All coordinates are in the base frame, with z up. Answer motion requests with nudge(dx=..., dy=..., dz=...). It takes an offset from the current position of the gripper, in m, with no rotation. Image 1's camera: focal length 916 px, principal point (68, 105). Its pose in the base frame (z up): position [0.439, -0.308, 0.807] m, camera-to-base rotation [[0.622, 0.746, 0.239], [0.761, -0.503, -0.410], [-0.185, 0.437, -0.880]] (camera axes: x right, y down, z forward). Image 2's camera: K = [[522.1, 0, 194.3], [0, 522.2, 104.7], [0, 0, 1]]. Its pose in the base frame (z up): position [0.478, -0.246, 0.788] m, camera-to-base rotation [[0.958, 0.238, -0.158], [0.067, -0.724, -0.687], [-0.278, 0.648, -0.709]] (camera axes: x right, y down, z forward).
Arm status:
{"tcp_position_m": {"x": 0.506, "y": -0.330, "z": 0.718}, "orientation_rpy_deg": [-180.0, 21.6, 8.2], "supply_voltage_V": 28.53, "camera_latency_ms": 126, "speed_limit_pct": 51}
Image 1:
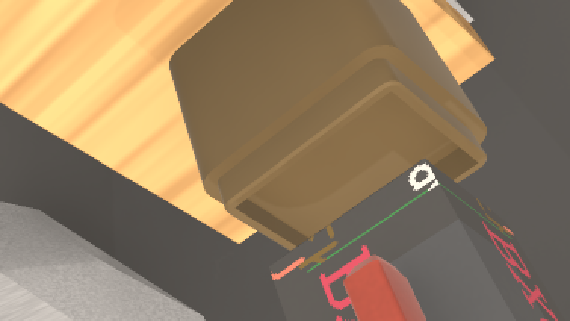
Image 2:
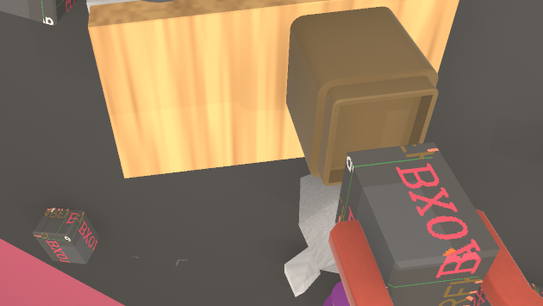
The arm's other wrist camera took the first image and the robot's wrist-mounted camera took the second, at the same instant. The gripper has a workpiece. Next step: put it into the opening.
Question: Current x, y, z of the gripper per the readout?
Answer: {"x": 0.506, "y": -0.330, "z": 0.718}
